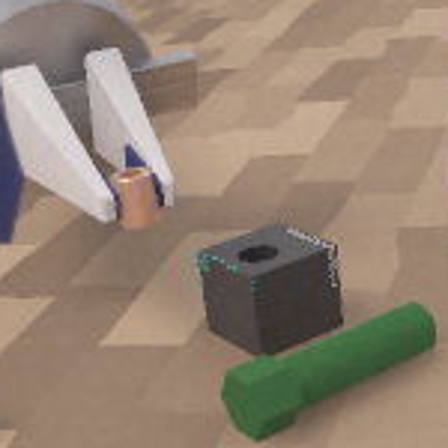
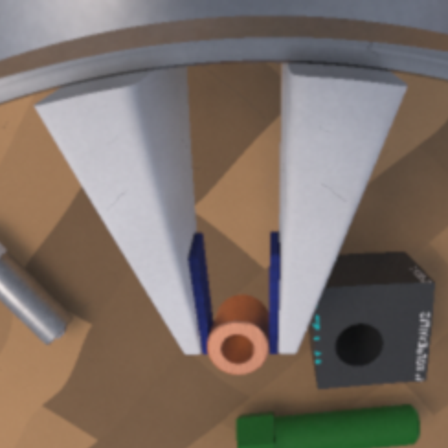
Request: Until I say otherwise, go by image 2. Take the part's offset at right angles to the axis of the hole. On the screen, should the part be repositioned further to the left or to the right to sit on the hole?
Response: It should be repositioned further to the right.
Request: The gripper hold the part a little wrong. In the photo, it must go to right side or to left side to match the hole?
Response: Right side
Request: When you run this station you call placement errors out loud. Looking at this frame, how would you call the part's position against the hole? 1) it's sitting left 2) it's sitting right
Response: 1
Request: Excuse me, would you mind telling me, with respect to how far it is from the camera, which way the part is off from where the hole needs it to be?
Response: Too near the camera
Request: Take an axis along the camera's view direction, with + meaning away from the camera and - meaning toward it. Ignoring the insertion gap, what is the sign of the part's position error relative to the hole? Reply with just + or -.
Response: -
